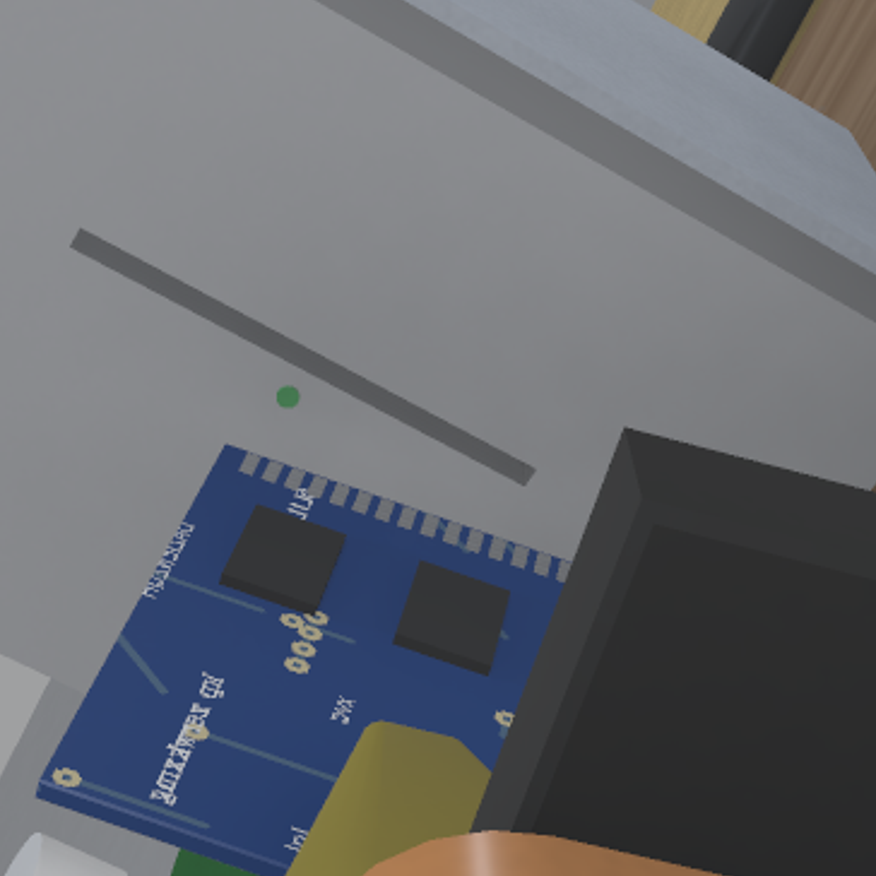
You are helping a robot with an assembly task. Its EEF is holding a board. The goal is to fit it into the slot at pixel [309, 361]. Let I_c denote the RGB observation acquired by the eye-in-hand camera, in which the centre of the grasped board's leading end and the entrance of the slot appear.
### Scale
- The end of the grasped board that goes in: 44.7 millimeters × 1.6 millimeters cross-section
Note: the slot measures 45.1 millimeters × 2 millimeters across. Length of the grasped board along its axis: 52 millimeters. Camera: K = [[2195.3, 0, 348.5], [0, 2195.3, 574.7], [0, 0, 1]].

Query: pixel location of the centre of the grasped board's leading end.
[471, 535]
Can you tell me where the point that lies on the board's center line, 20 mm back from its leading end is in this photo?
[436, 654]
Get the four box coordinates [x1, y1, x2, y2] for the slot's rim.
[69, 227, 537, 486]
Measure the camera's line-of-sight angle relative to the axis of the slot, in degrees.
24
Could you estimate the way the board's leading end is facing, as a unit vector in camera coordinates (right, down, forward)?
[0.18, -0.47, 0.86]
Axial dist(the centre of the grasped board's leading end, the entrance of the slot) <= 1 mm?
No
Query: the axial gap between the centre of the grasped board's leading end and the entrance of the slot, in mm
9.5
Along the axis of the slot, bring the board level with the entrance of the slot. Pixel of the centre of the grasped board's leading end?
[466, 484]
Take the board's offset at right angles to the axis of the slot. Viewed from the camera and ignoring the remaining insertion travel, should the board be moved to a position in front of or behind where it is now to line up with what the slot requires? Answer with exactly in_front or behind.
in_front
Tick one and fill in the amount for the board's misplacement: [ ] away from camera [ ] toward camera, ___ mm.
Away from camera, 12.5 mm
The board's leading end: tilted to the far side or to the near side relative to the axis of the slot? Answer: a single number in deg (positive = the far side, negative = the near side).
1
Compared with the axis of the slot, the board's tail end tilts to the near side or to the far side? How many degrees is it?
1° to the near side
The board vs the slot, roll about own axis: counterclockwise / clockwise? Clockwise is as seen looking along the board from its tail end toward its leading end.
Counterclockwise
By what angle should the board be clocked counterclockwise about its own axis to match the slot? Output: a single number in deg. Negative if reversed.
-14
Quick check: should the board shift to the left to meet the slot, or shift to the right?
It should shift to the left.
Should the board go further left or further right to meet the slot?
left
